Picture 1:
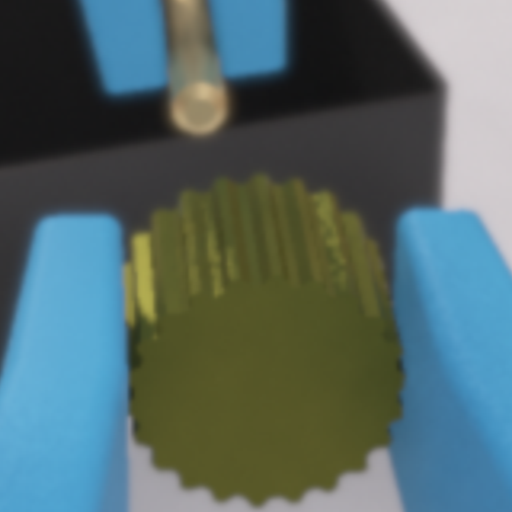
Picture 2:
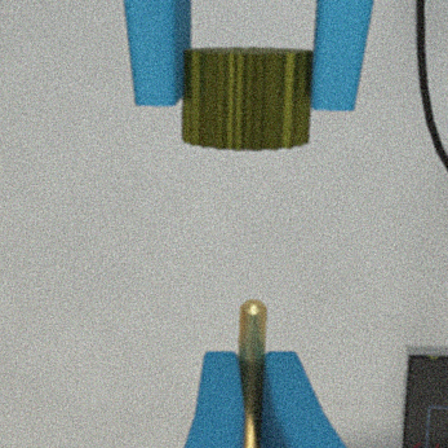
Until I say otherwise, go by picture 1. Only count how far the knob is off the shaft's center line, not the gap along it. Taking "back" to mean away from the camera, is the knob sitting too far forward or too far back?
too far back
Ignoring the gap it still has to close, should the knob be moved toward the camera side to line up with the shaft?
Yes
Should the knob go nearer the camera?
Yes
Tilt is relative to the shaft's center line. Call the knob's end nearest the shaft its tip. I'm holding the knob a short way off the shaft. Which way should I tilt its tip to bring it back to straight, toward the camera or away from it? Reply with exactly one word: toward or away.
away
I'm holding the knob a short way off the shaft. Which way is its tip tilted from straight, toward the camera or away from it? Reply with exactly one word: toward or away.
toward
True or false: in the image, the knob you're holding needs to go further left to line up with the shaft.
True
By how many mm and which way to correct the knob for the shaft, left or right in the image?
2.2 mm left
